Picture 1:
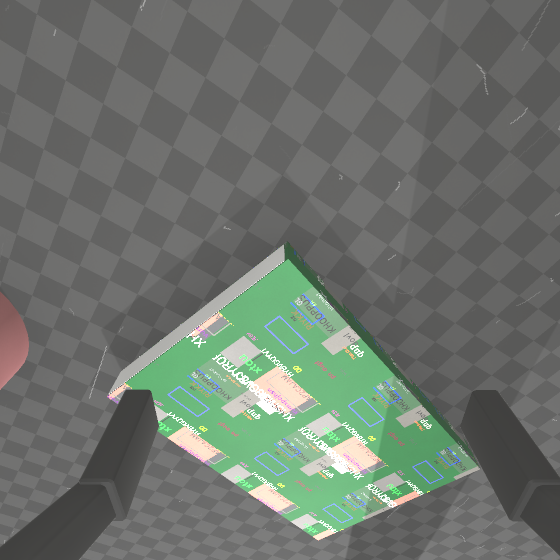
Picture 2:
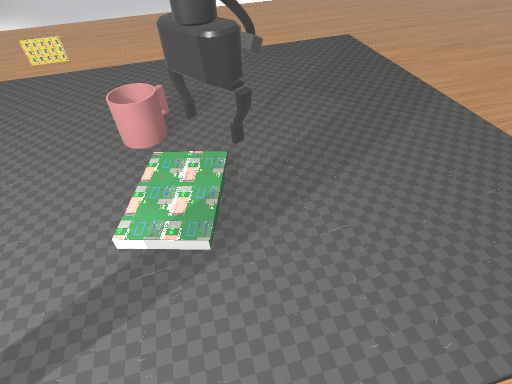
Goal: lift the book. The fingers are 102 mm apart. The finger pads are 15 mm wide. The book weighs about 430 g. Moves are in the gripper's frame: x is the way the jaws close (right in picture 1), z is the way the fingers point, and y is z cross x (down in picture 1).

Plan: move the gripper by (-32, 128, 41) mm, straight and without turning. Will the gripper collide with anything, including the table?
No.

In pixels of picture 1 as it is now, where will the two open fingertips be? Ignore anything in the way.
(157, 506) and (327, 506)

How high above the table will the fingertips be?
42 mm
